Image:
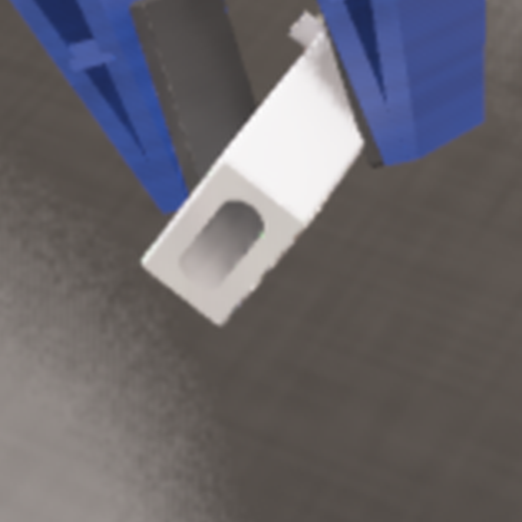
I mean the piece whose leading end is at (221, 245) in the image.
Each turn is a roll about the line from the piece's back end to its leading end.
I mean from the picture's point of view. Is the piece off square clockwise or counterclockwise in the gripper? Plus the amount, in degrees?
counterclockwise, 31°
